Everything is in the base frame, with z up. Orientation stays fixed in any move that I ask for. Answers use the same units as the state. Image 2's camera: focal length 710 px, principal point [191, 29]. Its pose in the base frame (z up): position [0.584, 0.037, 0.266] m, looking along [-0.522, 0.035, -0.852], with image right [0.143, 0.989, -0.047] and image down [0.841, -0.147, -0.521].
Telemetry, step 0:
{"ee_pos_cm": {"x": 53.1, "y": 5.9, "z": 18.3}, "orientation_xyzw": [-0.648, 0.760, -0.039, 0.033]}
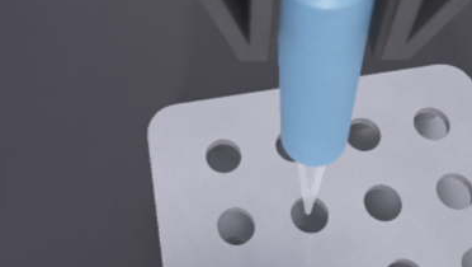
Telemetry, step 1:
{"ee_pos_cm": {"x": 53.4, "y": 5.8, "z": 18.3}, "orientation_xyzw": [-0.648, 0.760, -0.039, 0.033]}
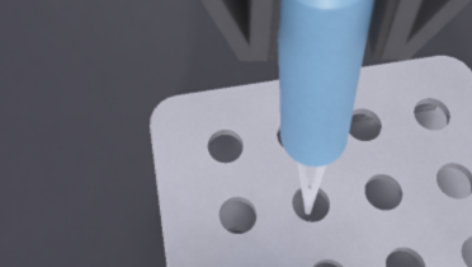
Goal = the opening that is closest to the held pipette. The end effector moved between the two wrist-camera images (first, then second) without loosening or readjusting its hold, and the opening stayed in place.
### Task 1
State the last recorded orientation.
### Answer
[-0.648, 0.760, -0.039, 0.033]
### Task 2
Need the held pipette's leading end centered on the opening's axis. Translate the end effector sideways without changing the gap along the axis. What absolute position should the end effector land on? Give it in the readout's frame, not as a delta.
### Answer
{"x": 53.2, "y": 5.9, "z": 18.3}
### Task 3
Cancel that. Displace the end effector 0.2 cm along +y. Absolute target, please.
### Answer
{"x": 53.4, "y": 6.0, "z": 18.3}
